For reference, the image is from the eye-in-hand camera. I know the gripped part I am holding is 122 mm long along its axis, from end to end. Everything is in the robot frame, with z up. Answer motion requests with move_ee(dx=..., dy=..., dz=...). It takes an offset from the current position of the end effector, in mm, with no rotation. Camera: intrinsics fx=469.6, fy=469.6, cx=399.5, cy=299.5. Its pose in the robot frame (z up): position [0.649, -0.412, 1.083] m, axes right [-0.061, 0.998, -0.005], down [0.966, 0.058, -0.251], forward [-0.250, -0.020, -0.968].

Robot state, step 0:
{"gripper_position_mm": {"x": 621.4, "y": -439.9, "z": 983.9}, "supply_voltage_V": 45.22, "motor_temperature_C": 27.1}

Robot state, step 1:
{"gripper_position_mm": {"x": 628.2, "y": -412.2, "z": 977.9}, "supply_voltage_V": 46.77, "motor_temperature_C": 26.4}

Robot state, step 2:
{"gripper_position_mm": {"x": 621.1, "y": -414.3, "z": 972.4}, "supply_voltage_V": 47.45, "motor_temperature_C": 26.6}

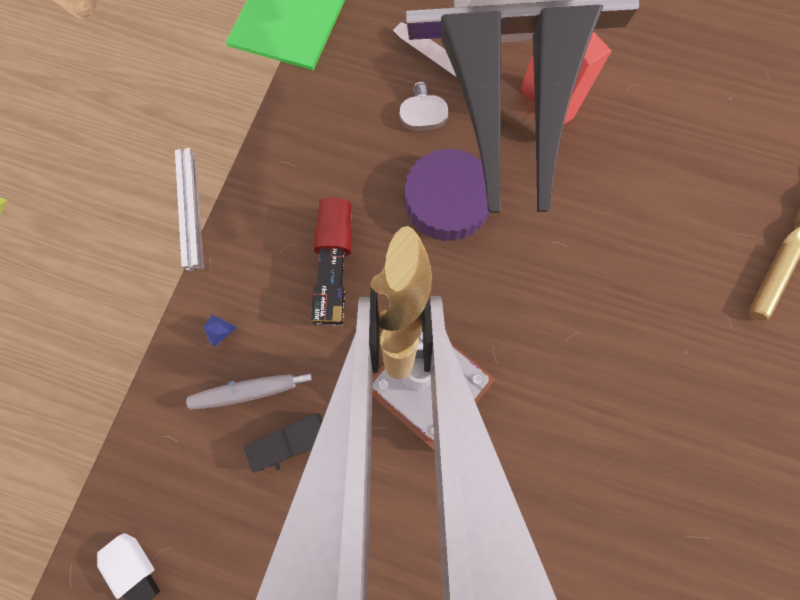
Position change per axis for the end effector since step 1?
{"x": -7.1, "y": -2.1, "z": -5.5}
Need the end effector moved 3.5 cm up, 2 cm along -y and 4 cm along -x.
move_ee(dx=-40.0, dy=-20.0, dz=35.0)
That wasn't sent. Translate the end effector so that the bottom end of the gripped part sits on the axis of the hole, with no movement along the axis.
move_ee(dx=-2.8, dy=9.6, dz=0.0)
